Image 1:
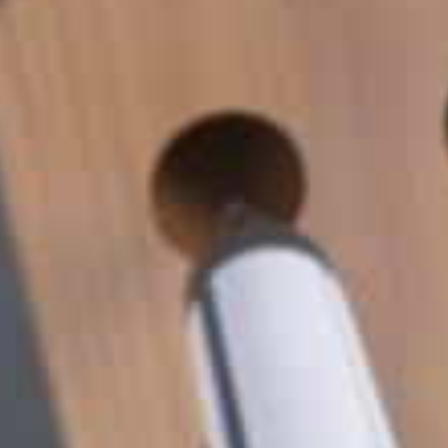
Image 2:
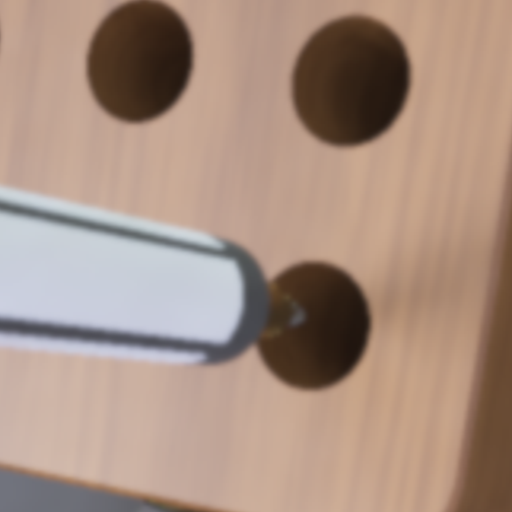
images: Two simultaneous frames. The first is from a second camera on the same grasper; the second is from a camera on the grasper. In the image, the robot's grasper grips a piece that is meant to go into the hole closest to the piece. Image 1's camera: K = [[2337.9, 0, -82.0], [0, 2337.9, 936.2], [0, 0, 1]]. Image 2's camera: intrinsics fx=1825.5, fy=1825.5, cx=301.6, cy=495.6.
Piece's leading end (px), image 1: (236, 208)
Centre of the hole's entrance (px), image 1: (227, 190)
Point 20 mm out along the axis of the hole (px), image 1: (251, 282)
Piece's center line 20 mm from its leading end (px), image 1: (261, 303)
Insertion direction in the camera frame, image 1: [0.01, -0.61, 0.79]
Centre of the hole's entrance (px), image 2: (311, 325)
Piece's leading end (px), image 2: (299, 315)
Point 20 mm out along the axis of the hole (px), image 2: (220, 312)
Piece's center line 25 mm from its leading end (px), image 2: (178, 296)
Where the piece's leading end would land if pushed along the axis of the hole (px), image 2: (309, 317)
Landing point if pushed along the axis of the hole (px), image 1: (233, 198)
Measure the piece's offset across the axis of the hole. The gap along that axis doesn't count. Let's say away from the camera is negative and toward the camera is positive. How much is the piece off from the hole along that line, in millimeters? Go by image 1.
-0.8 mm
